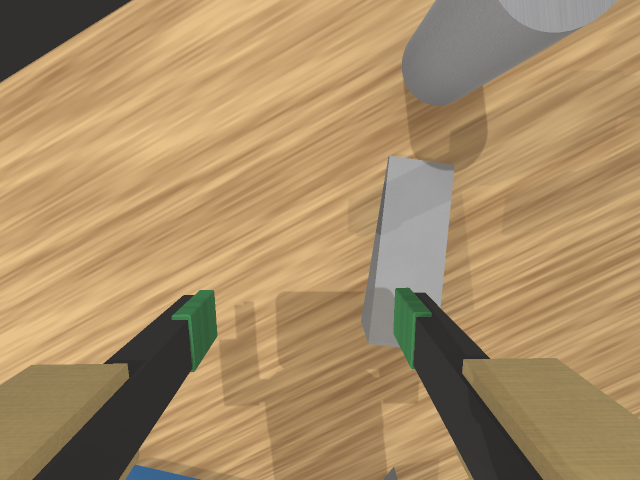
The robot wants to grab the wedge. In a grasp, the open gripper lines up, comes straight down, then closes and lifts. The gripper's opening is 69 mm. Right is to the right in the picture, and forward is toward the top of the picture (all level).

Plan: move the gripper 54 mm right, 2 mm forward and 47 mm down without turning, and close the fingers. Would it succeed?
Yes.
